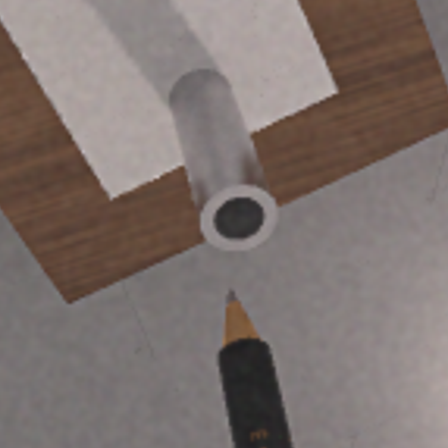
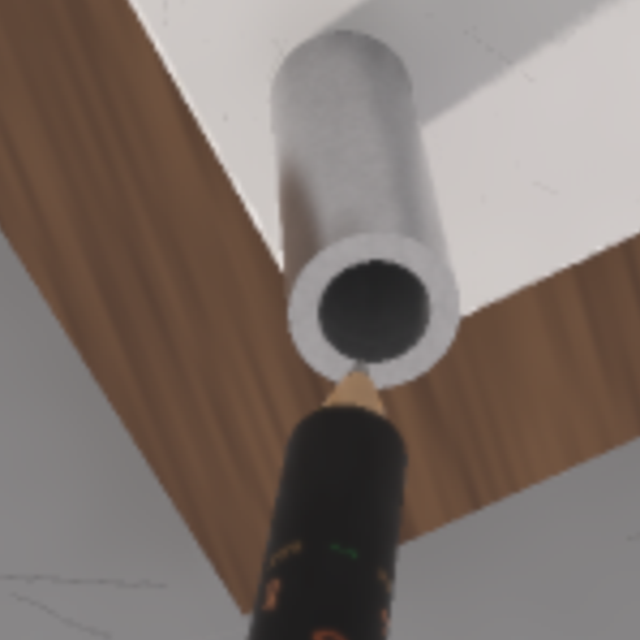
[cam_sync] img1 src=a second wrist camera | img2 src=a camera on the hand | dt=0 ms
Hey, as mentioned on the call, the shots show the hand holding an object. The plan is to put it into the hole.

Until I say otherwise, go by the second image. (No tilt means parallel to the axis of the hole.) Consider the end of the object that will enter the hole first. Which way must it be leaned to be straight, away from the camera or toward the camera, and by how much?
Toward the camera, 2°

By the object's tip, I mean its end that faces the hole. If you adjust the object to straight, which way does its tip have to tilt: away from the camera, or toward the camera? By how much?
Toward the camera, 2 degrees

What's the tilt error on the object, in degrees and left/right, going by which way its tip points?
8° right

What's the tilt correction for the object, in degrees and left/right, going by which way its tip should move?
8° left

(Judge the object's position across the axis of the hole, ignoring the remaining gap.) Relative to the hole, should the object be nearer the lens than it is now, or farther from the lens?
Farther

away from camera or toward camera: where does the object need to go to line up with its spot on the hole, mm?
away from camera, 4.7 mm

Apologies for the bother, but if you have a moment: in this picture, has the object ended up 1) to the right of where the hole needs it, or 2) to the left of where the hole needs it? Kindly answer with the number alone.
2

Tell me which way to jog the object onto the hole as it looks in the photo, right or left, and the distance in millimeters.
Right, 1.7 millimeters
